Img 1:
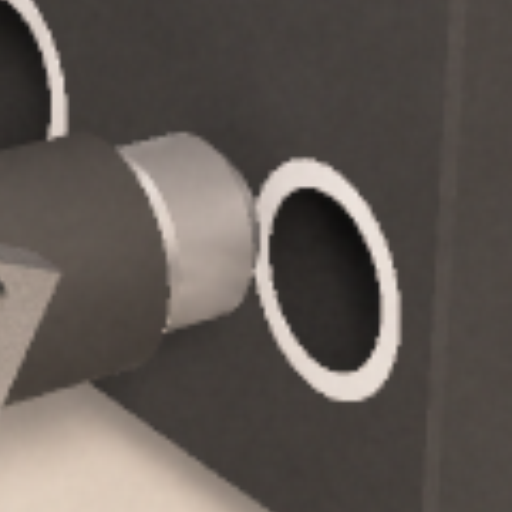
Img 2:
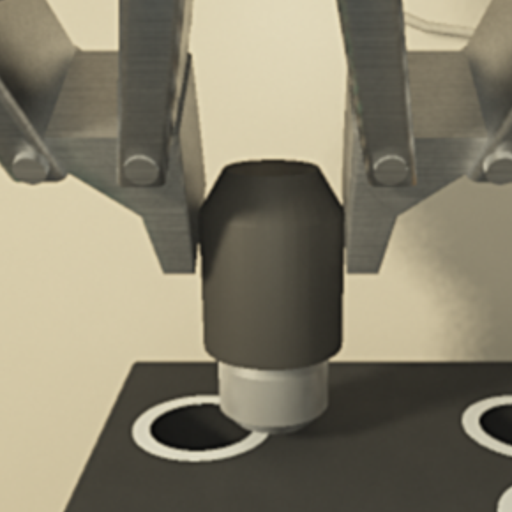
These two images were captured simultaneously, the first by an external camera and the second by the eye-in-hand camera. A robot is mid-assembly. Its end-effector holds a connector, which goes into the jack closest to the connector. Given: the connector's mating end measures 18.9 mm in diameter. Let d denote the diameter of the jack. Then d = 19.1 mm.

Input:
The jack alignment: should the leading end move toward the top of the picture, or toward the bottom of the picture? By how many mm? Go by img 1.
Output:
down, 8.8 mm

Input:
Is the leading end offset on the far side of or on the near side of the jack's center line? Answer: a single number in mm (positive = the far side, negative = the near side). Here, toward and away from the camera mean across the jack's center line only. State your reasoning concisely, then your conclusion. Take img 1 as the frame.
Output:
Img 1: leading end at (222, 217), jack at (324, 280)
Img 2: leading end at (274, 416), jack at (202, 426)
Let g be the gap along the axis, d the offset away from img 1's camera, and s the offset downward in img 1
s ≈ -8.8 mm
In img 1 it looks 7.9 mm out along the axis: 0.85 g + 0.53 d + 0.01 s = 7.9
In img 2 it looks 12.6 mm across the axis (right is positive): 0.92 d - 0.4 s = 12.6
Solving: g = 3.2 mm, d = 9.9 mm
Answer: +9.9
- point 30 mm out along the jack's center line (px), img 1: (58, 358)
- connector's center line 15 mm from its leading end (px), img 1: (92, 253)
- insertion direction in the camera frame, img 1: [0.69, -0.18, 0.70]
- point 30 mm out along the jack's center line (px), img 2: (195, 266)
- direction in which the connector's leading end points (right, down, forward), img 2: [0.00, 0.95, 0.33]
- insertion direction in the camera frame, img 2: [0.00, 0.95, 0.33]
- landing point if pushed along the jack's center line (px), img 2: (274, 432)
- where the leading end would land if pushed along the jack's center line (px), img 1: (249, 210)
